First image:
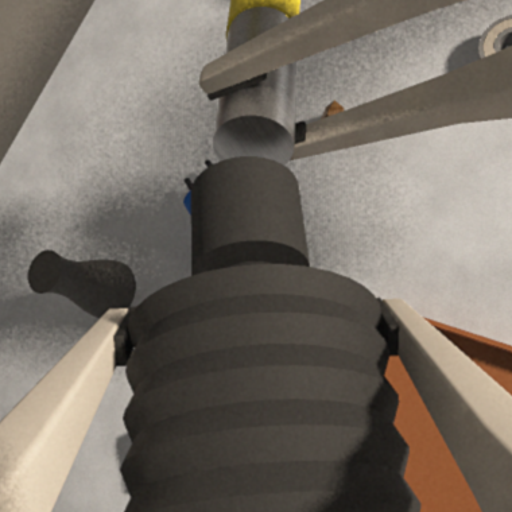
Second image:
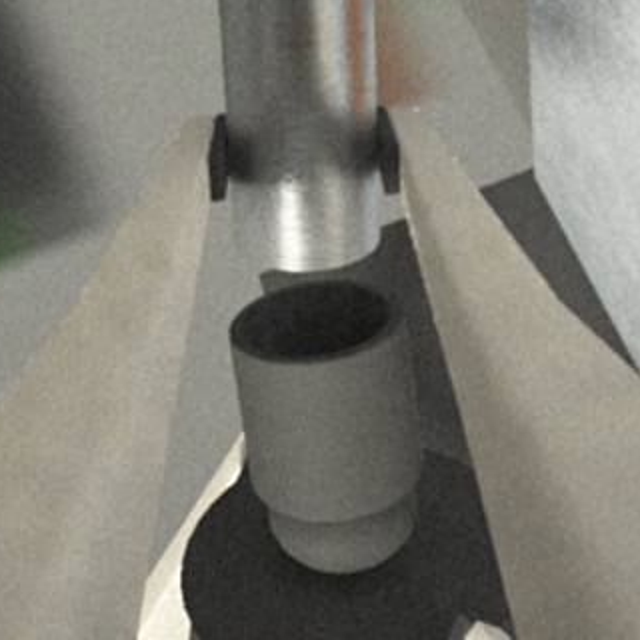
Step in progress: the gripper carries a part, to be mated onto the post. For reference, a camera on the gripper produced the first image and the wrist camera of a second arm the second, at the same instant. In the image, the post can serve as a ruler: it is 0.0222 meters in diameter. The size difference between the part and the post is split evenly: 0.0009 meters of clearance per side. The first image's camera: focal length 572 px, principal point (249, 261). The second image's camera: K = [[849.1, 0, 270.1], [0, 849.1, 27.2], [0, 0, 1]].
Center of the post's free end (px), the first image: (253, 146)
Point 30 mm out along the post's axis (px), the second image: (314, 408)
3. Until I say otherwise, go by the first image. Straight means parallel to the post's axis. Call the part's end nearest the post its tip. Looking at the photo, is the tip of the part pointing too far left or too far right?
It's pointing too far left.
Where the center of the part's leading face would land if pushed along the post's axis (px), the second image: (311, 229)
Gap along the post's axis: 15.1 mm
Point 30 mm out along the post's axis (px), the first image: (245, 234)
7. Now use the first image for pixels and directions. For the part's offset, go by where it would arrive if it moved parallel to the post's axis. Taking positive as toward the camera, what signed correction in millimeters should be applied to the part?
+1.7 mm
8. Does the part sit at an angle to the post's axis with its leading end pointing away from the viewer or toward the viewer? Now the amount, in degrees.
2° toward
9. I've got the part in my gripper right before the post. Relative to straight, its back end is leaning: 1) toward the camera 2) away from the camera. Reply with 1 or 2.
2
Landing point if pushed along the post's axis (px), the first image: (248, 150)
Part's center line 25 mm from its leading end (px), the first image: (251, 274)
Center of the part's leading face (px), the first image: (244, 192)
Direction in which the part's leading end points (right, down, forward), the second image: [-0.14, -0.98, -0.12]
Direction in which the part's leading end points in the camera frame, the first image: [-0.06, -0.85, 0.53]
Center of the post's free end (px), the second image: (306, 235)
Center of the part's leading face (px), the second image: (315, 317)
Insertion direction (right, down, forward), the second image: [-0.05, -0.98, -0.21]
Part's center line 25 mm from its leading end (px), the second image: (336, 462)
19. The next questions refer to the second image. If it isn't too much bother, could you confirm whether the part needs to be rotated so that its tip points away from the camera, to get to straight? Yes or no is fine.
No
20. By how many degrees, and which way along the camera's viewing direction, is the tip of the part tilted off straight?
5° away from the camera
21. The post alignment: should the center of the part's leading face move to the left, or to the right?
Left
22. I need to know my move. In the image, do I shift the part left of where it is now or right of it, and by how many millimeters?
Left of it, 0.8 mm
